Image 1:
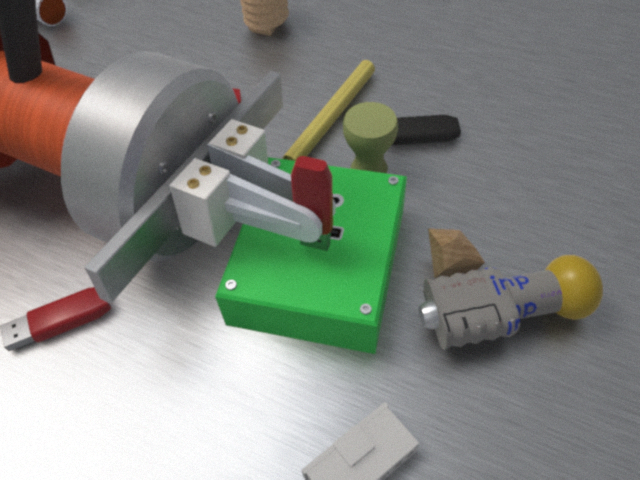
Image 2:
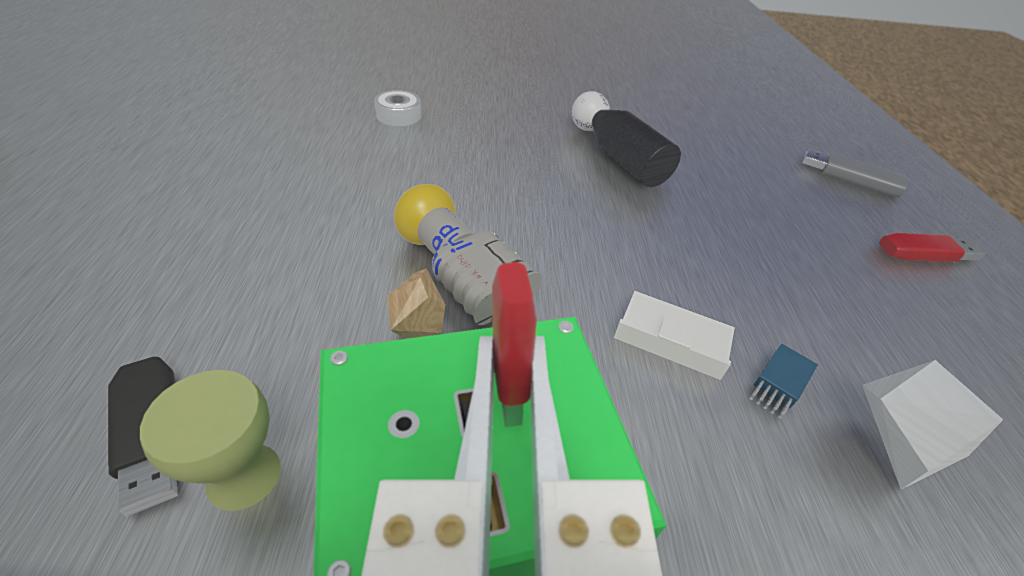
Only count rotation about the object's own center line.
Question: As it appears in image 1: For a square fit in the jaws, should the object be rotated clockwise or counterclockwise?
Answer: Clockwise
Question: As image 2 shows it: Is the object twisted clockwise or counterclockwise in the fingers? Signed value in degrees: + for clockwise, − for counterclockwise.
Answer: -9
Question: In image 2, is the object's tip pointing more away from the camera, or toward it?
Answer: Away
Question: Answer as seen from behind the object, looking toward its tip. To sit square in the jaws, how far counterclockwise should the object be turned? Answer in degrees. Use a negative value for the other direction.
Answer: -9
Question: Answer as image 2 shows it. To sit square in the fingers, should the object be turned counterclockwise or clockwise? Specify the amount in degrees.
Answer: 9° clockwise
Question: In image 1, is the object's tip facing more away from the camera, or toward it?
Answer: Away
